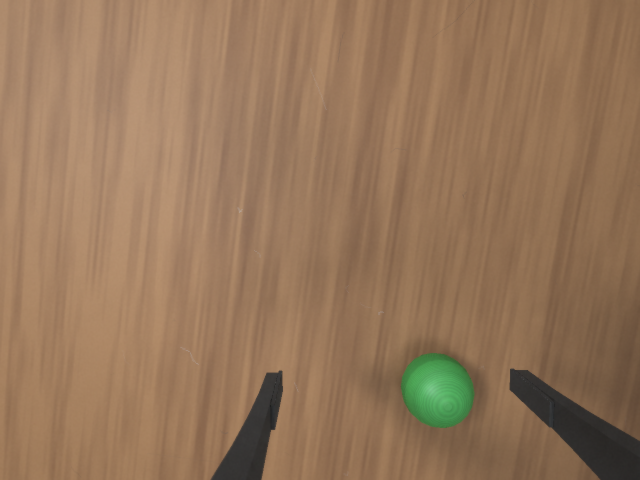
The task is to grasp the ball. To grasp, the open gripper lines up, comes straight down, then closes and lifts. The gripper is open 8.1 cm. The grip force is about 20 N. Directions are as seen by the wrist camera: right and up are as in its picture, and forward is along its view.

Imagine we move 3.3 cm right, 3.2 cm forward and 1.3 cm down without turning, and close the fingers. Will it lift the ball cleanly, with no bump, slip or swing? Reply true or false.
false

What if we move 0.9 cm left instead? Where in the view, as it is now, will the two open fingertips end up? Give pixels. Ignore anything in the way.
[256, 381] and [483, 378]
